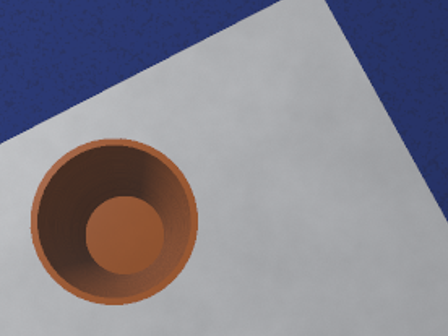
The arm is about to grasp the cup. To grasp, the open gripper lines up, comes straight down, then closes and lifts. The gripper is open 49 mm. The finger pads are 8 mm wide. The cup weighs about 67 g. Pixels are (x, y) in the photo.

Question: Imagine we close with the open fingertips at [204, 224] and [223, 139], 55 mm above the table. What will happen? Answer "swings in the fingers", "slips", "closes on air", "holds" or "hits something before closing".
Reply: hits something before closing
